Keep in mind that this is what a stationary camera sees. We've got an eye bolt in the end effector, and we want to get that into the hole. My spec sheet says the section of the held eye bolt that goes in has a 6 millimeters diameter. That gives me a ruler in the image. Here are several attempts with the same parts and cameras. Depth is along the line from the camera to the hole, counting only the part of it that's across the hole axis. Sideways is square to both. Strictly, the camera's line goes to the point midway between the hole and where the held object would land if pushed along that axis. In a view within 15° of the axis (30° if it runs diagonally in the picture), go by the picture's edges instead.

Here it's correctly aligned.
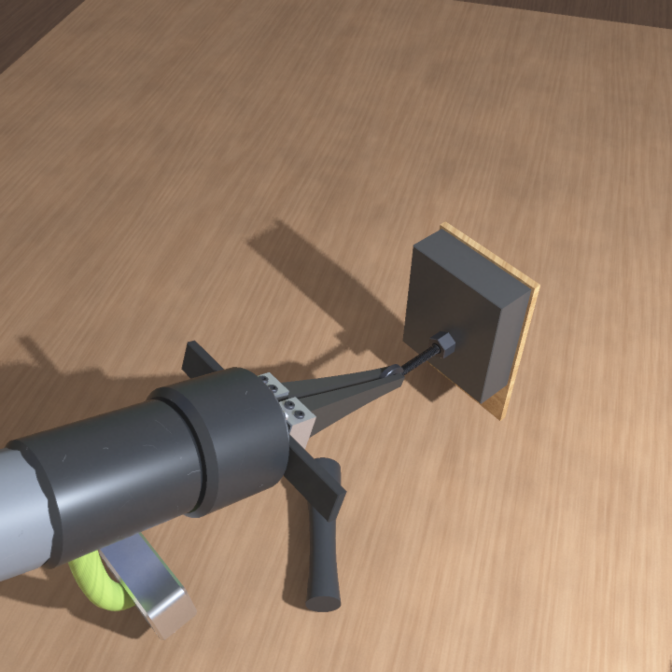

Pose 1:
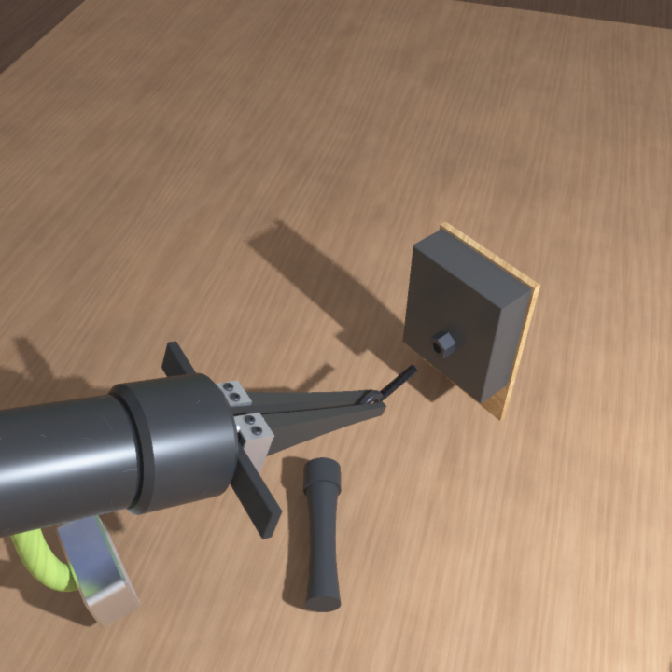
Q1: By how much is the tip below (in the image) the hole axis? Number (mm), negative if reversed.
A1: 2.6

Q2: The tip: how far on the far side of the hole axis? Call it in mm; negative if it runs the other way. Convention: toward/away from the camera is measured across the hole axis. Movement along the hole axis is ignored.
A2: 5.0

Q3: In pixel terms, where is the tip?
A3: [414, 368]

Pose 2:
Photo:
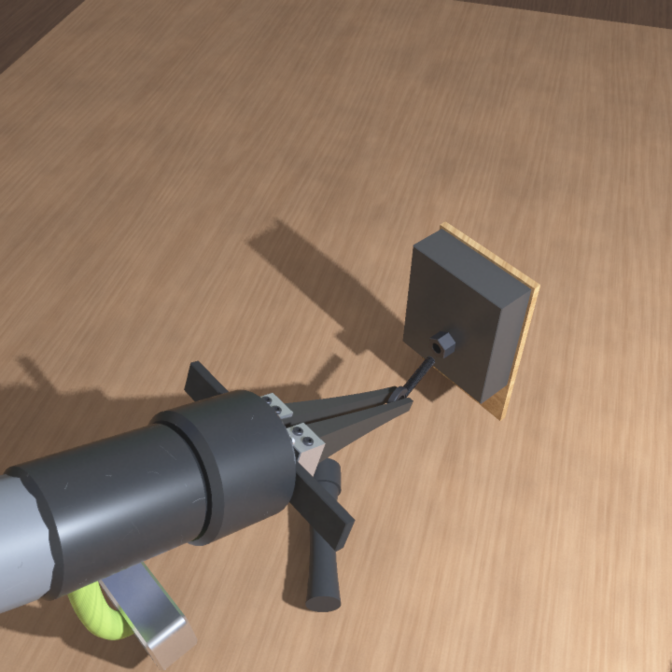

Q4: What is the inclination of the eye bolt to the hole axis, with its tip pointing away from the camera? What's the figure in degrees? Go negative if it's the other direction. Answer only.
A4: 4

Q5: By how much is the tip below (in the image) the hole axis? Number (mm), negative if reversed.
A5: 3.9

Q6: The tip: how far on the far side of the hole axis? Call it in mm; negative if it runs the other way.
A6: -2.3

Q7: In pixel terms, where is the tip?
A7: [431, 359]

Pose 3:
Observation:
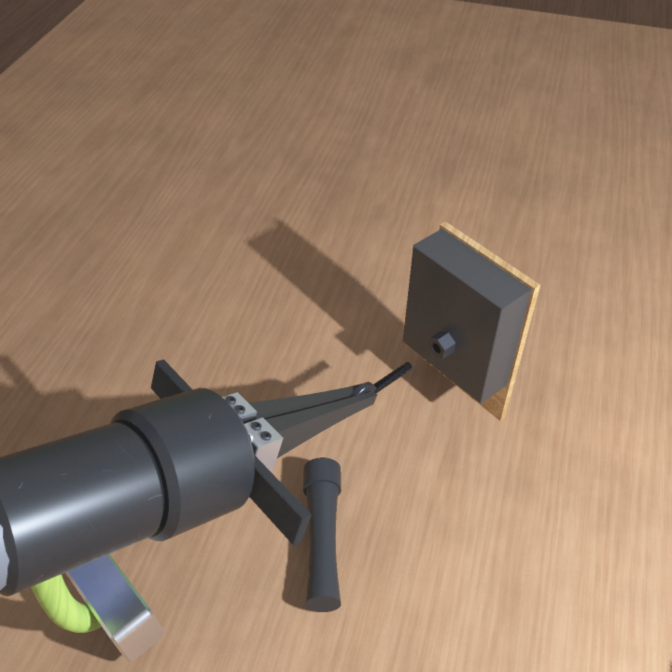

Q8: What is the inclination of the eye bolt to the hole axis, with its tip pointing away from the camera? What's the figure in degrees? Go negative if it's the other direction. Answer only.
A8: 0

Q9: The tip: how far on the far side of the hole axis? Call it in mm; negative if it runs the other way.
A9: 7.2

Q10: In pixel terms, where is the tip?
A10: [409, 365]

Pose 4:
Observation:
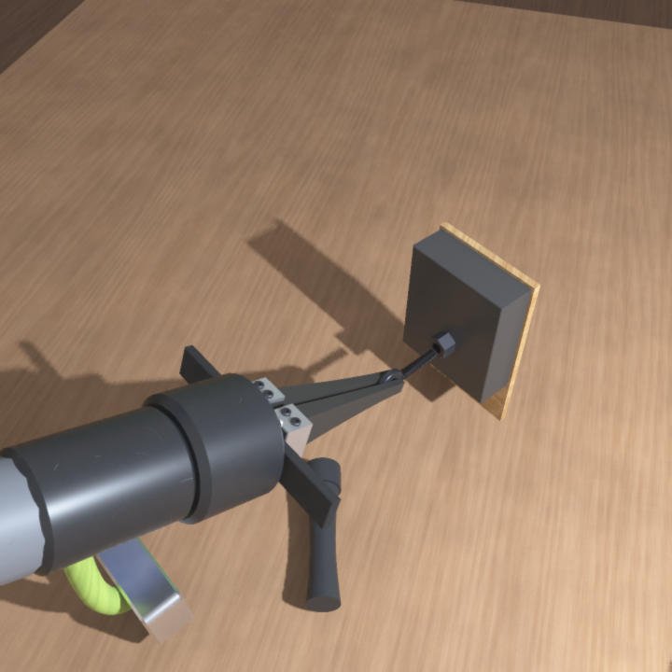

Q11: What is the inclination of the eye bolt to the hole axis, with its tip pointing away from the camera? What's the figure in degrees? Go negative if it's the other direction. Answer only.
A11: 3

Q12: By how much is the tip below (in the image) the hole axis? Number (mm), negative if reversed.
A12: 1.3

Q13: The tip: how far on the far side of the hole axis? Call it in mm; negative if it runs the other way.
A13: 1.3

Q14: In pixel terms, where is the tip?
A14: [433, 352]

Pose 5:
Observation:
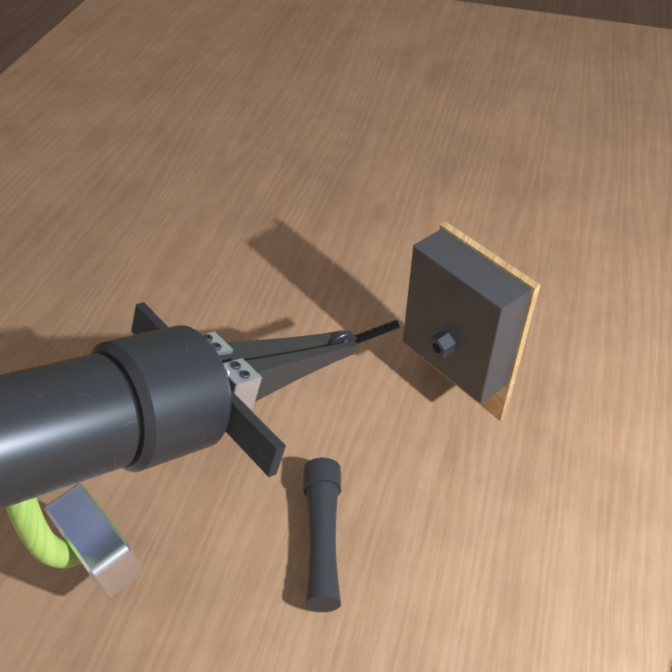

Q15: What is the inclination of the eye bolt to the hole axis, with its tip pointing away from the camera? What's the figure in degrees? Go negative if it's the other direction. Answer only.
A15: -8

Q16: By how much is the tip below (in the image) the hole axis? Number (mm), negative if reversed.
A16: -25.6

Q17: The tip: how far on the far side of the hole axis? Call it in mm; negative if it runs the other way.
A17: 2.8

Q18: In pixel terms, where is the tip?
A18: [397, 323]

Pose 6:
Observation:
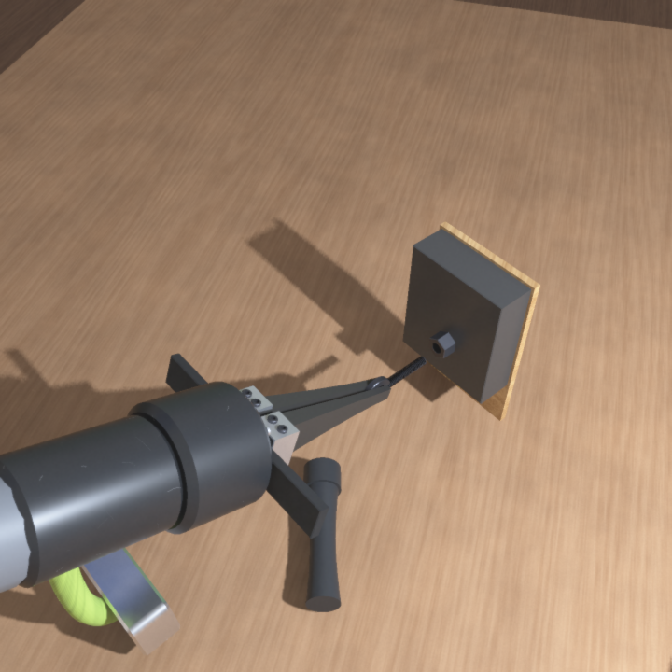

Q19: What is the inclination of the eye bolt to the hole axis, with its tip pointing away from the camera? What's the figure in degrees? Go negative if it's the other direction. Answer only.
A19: 0

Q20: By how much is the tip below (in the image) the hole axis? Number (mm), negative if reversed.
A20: 1.4

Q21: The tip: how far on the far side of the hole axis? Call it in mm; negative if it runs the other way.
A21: 3.1

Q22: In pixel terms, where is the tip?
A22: [423, 360]

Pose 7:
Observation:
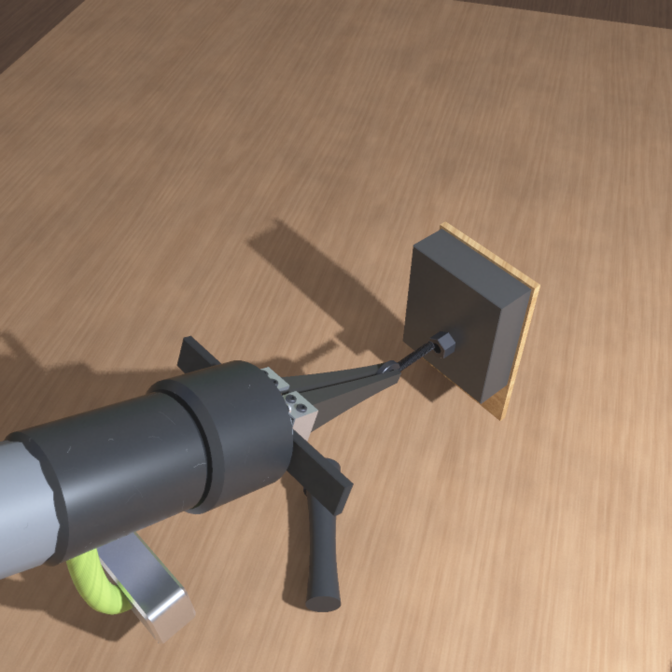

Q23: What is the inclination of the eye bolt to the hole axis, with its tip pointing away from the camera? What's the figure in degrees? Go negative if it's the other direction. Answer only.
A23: 3

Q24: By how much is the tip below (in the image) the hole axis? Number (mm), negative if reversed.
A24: -3.5

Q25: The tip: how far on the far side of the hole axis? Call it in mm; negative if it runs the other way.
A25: -1.5

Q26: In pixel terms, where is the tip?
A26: [431, 345]
